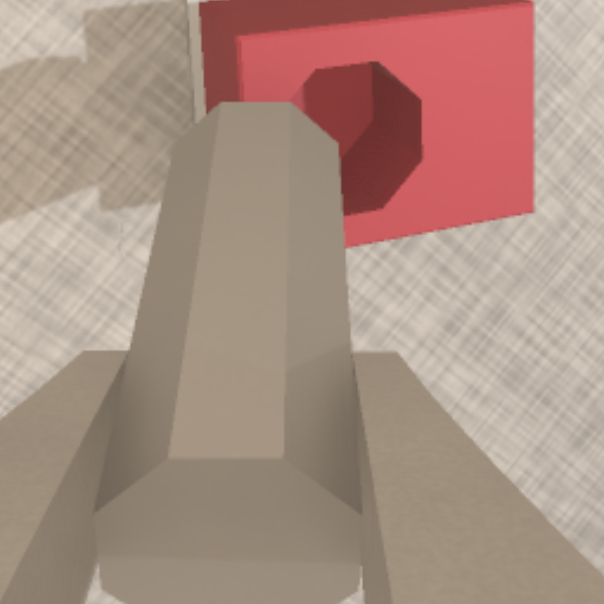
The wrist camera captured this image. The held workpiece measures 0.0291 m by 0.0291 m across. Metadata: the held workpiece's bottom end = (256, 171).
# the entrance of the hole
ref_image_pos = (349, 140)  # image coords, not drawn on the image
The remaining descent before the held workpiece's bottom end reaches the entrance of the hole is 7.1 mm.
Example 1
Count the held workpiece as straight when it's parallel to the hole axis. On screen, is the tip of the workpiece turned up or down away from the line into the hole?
up
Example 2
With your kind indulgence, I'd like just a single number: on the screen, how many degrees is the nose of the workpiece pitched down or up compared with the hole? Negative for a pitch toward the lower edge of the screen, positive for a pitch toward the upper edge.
+13.5°
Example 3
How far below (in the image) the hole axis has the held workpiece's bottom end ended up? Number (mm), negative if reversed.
+1
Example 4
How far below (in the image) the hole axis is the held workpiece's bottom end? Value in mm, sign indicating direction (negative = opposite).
+1
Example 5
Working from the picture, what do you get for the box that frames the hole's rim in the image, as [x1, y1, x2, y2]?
[273, 62, 422, 218]
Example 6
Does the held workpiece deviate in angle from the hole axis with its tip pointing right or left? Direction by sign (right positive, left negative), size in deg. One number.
+16.9
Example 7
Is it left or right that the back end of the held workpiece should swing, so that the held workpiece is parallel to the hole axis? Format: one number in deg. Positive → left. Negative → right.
-16.9
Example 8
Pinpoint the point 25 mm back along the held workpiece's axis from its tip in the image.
(250, 264)
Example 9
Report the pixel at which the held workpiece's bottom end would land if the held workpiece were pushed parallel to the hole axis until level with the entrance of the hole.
(247, 158)
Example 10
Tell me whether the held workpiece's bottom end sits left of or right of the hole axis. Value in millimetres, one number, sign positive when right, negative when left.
-20
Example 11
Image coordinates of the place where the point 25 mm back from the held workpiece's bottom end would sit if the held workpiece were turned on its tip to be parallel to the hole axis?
(297, 228)
